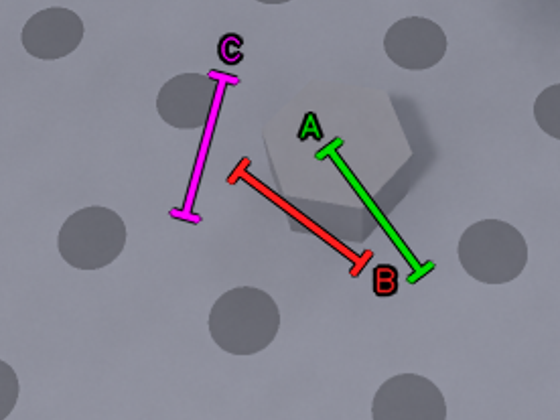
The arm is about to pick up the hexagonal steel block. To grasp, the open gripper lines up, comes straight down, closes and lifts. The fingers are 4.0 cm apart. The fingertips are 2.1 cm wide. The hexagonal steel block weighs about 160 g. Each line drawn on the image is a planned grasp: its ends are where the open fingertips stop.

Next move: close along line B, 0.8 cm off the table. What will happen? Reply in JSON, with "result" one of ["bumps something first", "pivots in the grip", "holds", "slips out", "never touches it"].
{"result": "holds"}
